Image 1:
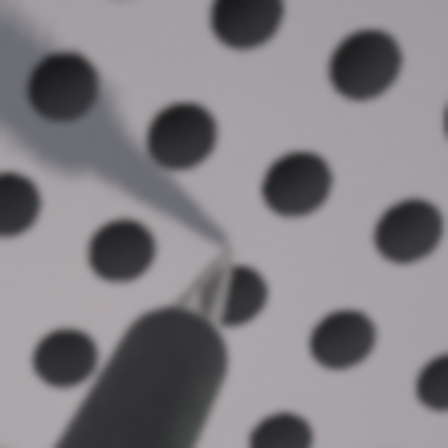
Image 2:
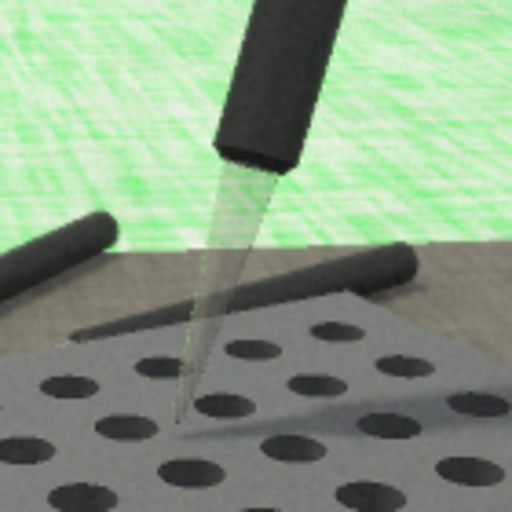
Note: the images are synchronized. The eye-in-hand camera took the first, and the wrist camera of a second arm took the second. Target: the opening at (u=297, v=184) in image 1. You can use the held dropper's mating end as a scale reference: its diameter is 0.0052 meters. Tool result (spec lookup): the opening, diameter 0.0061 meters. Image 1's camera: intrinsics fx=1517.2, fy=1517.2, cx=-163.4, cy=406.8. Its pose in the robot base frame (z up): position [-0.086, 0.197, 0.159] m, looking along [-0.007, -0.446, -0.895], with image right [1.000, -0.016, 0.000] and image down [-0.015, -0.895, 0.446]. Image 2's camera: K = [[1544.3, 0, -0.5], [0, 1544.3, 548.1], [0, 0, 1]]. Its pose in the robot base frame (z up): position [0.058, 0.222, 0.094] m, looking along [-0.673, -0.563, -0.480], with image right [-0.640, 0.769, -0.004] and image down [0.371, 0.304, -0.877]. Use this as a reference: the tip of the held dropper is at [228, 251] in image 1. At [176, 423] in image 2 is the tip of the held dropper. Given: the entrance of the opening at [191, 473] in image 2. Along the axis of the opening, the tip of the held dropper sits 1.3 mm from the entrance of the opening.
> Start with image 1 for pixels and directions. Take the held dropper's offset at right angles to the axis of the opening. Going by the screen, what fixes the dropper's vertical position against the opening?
Bring it higher
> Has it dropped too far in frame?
Yes
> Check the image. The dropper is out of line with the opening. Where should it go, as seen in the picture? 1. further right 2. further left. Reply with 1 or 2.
1
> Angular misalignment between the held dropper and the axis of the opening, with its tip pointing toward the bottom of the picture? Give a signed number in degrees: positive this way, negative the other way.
1.3
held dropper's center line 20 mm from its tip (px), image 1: [185, 333]
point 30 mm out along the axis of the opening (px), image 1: [418, 324]
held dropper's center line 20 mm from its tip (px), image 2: [239, 209]
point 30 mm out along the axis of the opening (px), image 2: [212, 132]
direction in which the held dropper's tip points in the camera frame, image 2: [-0.26, 0.94, 0.21]
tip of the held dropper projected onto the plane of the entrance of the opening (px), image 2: [175, 436]
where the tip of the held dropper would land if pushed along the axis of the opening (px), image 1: [225, 246]
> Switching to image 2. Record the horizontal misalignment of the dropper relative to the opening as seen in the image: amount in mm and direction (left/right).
1.6 mm left
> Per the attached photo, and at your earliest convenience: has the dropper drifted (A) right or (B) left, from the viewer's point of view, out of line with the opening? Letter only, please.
B
